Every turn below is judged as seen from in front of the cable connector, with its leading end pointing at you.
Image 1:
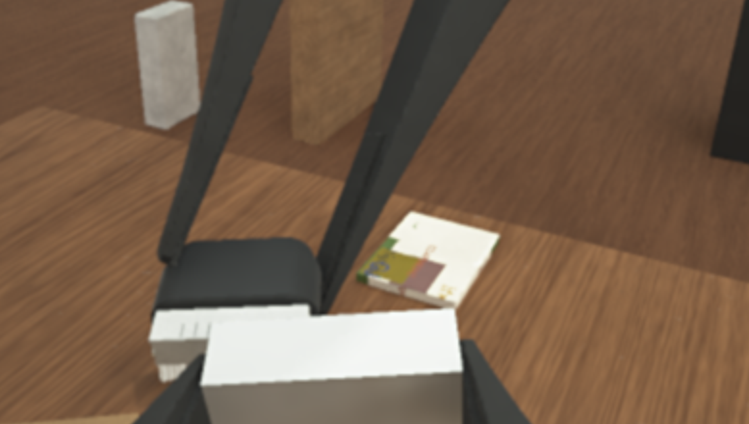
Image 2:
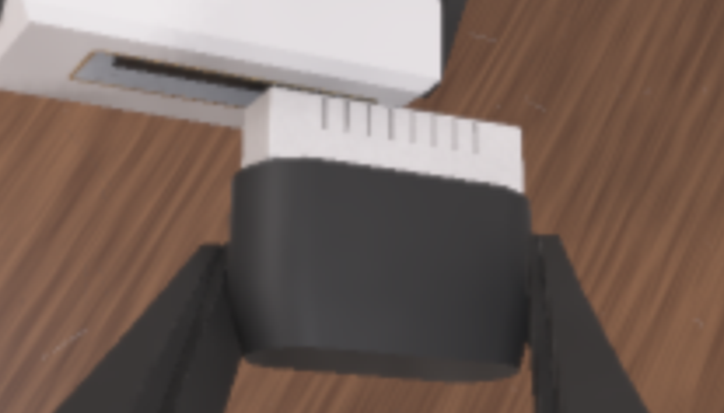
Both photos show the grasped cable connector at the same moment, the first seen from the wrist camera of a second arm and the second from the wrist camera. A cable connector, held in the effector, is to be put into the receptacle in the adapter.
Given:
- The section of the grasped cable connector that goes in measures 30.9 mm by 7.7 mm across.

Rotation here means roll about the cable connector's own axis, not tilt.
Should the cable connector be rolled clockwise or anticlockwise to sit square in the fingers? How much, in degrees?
Clockwise, 31 degrees
